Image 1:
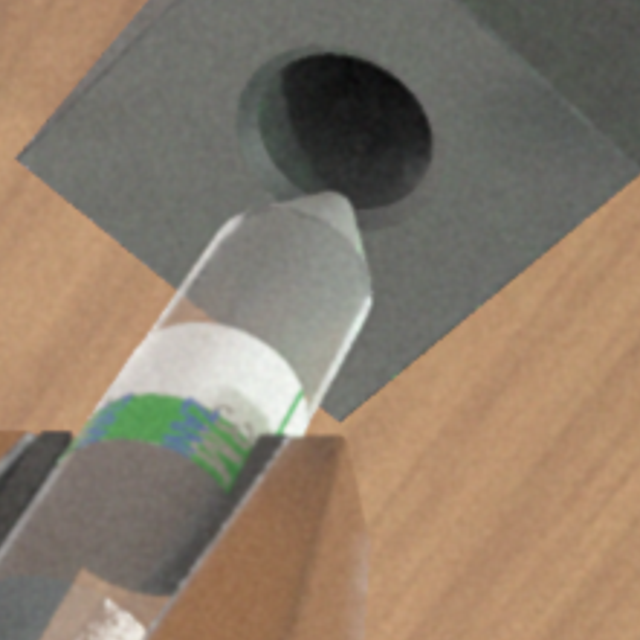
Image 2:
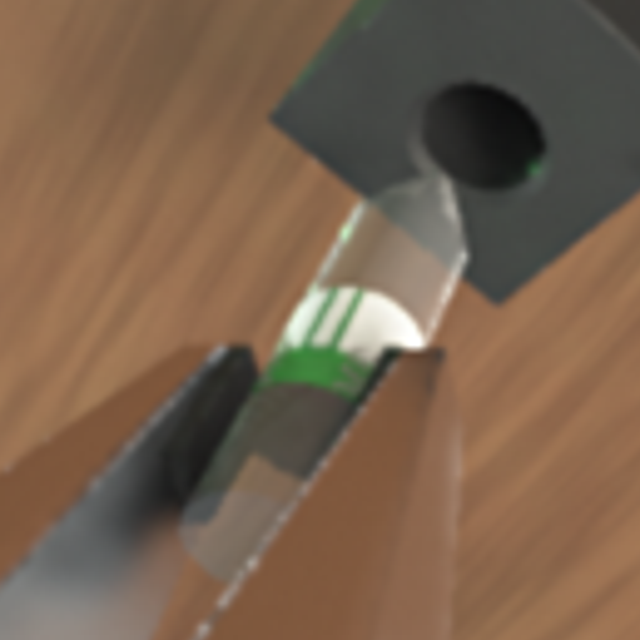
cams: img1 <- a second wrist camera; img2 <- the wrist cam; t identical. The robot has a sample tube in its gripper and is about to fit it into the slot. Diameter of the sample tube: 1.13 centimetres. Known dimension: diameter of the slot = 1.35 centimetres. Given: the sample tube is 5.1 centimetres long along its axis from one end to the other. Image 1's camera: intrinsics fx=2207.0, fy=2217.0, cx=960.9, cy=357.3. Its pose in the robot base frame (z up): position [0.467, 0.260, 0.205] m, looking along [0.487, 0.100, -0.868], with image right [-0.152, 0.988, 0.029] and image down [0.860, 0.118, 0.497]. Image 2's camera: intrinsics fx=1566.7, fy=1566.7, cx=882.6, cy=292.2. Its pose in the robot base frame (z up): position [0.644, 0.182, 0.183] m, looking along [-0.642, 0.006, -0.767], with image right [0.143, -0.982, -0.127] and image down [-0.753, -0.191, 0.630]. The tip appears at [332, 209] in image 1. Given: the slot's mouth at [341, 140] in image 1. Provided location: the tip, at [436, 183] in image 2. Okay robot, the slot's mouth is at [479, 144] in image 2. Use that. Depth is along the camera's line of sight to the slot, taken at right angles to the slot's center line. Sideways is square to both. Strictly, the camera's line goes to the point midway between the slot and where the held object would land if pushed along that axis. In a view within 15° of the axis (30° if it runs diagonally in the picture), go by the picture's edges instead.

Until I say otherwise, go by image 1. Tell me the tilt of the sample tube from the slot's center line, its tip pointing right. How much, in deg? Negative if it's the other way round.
1

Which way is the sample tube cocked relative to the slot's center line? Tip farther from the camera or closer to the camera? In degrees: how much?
farther, 1 deg

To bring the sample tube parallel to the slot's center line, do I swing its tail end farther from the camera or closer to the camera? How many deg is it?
farther, 1 deg

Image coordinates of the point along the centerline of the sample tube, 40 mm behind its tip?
[130, 541]

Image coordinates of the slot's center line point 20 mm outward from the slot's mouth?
[258, 279]

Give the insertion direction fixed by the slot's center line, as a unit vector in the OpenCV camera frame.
[0.05, -0.56, 0.83]

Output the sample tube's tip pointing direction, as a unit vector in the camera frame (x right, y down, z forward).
[0.05, -0.53, 0.85]

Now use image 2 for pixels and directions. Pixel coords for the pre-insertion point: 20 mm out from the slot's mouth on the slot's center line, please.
[426, 247]

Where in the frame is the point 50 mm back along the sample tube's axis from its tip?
[256, 539]

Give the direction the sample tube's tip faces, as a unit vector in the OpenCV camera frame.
[0.05, -0.60, 0.80]

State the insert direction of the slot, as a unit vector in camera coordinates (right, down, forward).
[0.05, -0.58, 0.81]

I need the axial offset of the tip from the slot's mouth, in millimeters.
9 mm

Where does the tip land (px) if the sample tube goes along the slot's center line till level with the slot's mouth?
[460, 138]

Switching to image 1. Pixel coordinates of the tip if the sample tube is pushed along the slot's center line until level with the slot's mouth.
[367, 148]

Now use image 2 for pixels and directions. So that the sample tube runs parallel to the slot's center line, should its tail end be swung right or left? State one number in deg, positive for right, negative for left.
-1
